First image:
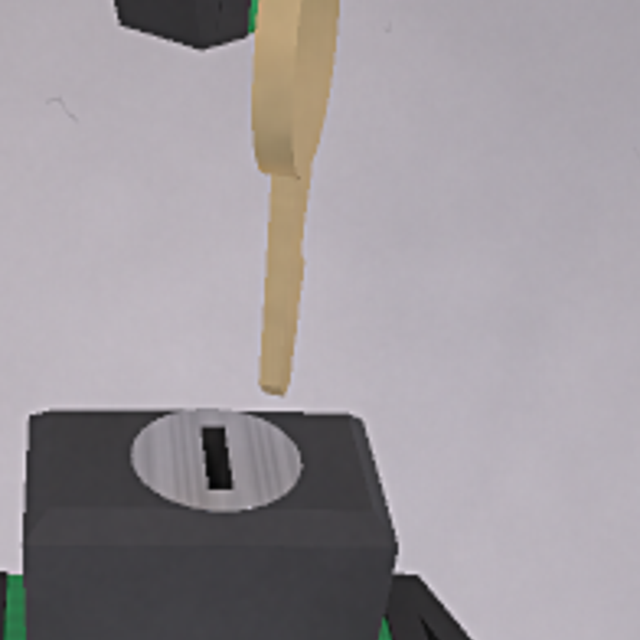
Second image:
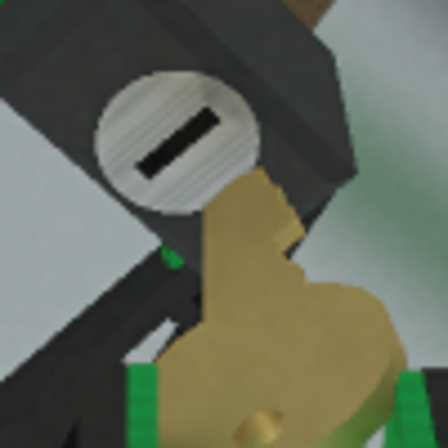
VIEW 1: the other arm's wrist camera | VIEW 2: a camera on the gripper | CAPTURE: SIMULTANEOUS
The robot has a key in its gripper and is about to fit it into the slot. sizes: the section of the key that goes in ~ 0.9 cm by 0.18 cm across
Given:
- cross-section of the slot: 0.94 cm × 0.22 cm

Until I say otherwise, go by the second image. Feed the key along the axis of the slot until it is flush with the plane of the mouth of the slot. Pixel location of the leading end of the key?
[250, 154]
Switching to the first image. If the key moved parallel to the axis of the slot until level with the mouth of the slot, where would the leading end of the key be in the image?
[272, 431]
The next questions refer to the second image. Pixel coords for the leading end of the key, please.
[252, 180]
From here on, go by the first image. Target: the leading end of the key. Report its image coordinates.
[277, 387]
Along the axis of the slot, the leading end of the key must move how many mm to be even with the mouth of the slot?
5 mm
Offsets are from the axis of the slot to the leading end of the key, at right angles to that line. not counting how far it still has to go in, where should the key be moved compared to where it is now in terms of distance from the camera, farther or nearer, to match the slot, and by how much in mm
nearer, 5 mm
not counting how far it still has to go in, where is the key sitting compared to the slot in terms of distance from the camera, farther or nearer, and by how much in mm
farther, 5 mm
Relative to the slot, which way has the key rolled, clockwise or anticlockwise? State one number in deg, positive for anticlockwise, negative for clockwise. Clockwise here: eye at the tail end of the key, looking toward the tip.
-18.4
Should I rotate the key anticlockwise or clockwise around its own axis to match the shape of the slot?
Anticlockwise
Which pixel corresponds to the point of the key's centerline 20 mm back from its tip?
[292, 181]
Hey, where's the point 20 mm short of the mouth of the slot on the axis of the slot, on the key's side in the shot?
[232, 255]
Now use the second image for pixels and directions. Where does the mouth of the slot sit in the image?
[177, 143]
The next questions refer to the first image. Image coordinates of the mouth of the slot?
[216, 457]
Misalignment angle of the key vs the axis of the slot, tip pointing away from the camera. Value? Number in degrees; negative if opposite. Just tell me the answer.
0.3
